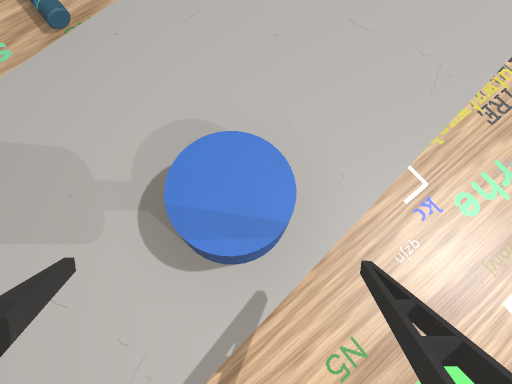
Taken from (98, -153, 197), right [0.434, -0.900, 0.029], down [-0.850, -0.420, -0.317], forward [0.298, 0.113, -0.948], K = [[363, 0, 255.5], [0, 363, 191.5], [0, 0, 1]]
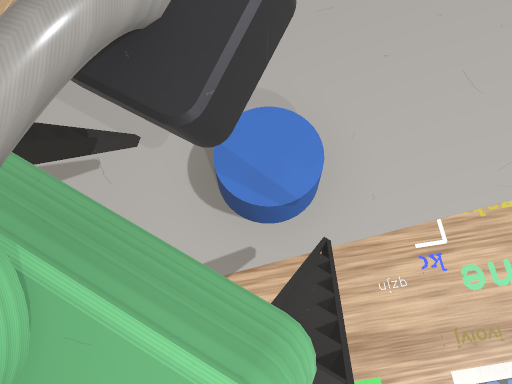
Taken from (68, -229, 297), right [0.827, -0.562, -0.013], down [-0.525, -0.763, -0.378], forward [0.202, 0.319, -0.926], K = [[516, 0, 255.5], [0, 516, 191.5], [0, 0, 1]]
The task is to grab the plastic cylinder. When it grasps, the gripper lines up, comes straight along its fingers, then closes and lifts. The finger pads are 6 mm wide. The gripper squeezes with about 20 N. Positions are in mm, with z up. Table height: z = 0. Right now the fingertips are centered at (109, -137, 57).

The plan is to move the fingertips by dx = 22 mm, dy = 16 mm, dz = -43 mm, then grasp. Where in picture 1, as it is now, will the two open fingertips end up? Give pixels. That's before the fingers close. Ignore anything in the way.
(111, 222) and (322, 225)

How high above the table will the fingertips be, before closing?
15 mm

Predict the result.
It's held firmly, and lifts cleanly.
